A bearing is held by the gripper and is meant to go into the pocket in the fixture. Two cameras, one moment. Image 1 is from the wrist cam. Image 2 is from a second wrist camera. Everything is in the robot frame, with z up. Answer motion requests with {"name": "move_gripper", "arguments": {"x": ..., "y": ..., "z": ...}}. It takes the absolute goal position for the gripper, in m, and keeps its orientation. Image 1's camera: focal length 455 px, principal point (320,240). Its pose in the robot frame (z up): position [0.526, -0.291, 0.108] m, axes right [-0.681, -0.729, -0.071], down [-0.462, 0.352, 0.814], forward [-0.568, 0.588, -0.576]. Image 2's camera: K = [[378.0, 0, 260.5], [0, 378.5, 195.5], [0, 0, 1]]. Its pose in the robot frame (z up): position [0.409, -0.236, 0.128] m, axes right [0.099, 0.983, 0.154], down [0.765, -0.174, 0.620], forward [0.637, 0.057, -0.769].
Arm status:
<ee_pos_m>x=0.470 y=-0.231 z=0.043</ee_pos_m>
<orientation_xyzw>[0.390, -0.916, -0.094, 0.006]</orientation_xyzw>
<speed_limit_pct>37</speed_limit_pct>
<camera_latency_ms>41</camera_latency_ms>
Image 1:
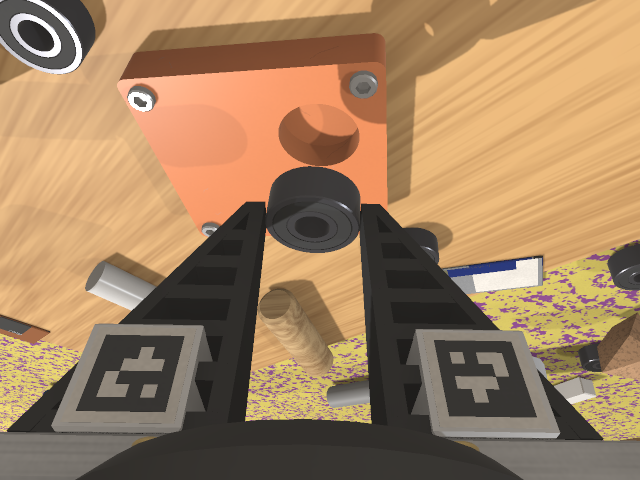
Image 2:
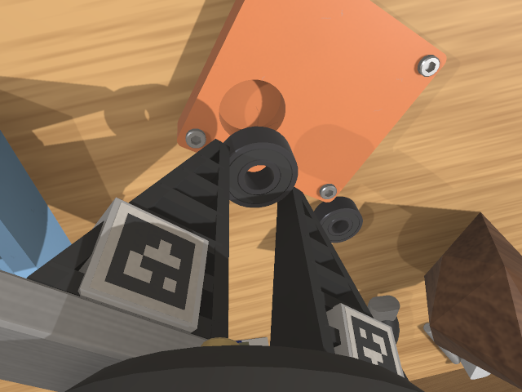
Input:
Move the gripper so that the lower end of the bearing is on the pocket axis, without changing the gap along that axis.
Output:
{"name": "move_gripper", "arguments": {"x": 0.468, "y": -0.228, "z": 0.043}}
